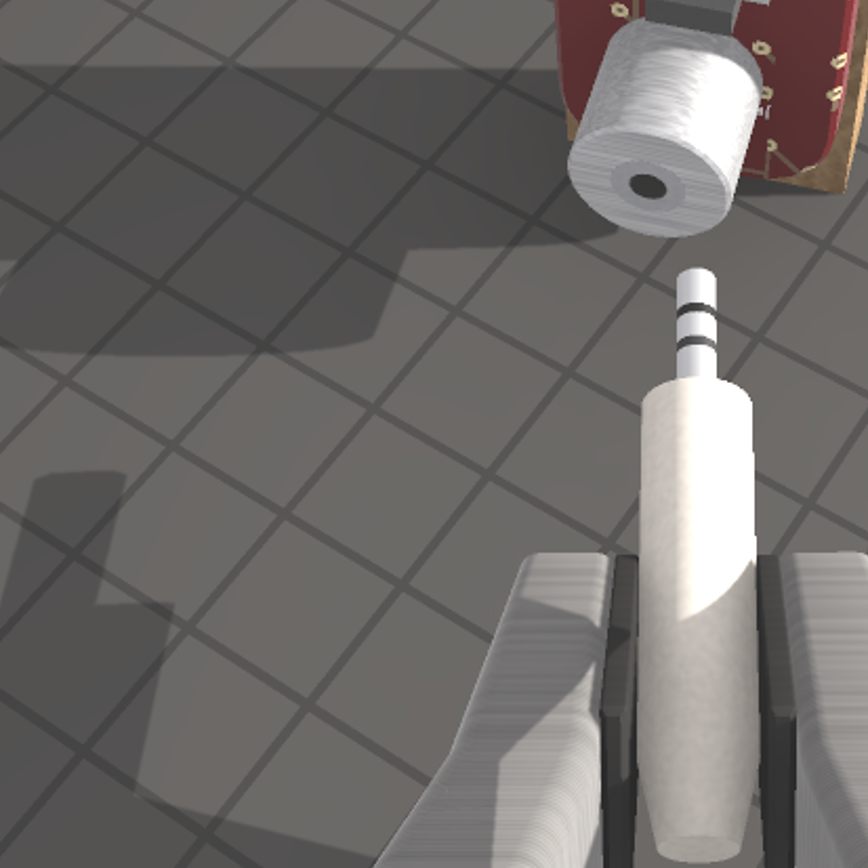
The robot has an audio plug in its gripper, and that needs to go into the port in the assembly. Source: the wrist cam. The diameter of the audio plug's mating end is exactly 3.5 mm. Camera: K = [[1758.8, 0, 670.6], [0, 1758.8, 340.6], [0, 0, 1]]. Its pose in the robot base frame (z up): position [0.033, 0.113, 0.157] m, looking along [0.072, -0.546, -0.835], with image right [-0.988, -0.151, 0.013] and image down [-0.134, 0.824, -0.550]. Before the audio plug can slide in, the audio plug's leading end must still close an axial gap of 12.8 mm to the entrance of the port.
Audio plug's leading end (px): [696, 275]
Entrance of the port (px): [648, 186]
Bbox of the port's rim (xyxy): [629, 173, 667, 199]
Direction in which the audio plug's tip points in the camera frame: [0.00, -0.82, 0.57]
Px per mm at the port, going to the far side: 6.3
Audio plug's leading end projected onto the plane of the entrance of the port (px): [727, 168]
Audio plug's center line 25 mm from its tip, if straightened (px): [626, 515]
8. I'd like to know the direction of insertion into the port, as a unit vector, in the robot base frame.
[-0.09, -1.00, 0.00]
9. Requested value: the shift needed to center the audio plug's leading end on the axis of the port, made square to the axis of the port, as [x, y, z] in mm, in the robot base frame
[7.6, -0.7, -5.1]
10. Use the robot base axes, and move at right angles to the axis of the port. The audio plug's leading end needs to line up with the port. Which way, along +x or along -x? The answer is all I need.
+x
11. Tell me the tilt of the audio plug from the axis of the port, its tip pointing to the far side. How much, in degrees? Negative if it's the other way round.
3
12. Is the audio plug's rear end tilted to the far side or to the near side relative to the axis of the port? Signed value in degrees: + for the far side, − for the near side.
-3
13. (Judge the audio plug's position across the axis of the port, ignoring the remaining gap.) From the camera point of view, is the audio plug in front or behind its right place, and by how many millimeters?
In front, 6.3 mm
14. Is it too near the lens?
Yes
